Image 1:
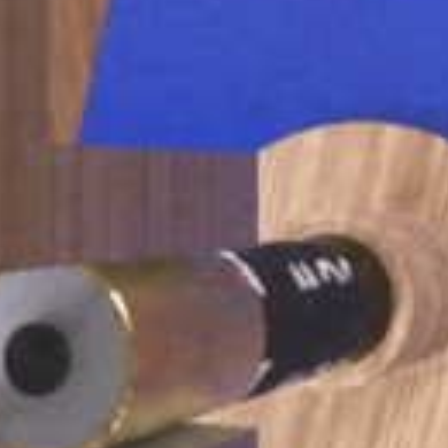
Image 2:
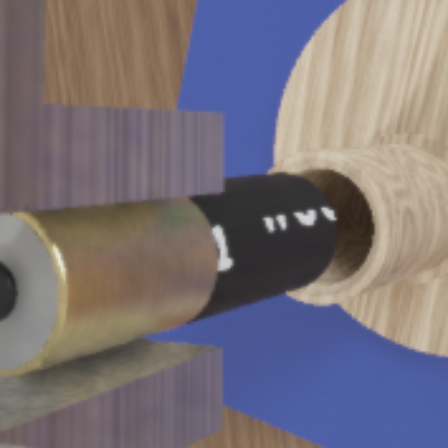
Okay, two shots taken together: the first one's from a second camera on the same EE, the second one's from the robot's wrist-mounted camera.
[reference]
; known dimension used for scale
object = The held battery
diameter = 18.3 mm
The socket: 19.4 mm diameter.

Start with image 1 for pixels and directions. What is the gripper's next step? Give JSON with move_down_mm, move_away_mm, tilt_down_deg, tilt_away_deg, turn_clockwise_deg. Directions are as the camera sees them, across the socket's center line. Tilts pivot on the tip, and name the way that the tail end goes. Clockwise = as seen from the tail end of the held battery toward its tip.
{"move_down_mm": -0.4, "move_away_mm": 0.1, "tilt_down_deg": 0, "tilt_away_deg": 0, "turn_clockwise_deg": 0}
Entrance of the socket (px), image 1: (325, 301)
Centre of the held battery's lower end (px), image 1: (300, 308)
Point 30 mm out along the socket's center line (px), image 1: (242, 316)
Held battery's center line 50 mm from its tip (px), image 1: (122, 342)
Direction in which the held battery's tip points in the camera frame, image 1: [0.37, 0.06, 0.93]
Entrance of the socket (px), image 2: (315, 227)
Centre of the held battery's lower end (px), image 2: (284, 231)
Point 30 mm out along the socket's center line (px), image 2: (221, 246)
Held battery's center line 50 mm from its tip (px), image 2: (84, 271)
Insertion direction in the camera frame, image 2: [0.50, 0.01, 0.87]
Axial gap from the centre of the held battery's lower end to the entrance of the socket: 10.6 mm
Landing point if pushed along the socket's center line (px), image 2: (314, 224)
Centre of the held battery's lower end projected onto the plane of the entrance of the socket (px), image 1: (326, 303)
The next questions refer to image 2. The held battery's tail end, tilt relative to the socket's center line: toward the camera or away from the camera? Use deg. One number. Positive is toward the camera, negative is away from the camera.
0.0
